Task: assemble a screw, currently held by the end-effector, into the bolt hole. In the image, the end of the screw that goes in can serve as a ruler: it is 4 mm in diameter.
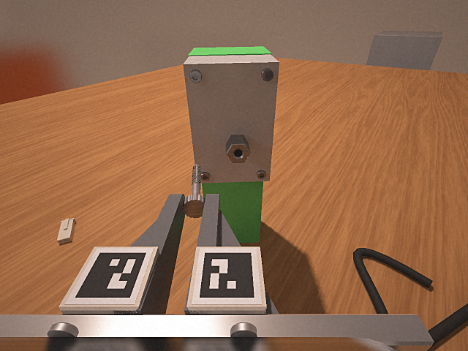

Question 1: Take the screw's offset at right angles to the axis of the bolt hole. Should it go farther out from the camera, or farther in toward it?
Farther in toward the camera, 1.6 mm.

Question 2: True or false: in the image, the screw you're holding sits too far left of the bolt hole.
True

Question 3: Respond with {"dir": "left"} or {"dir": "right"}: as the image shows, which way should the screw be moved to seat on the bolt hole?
{"dir": "right"}

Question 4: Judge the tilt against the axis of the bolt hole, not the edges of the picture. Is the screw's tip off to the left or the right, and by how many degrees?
The left, 4°
